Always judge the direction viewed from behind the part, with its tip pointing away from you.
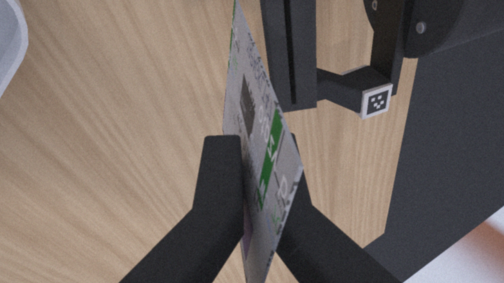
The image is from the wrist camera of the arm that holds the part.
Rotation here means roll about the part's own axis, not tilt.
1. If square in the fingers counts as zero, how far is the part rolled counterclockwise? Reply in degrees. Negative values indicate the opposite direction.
-9

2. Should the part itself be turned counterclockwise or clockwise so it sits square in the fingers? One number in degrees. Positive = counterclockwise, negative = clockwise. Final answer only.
9
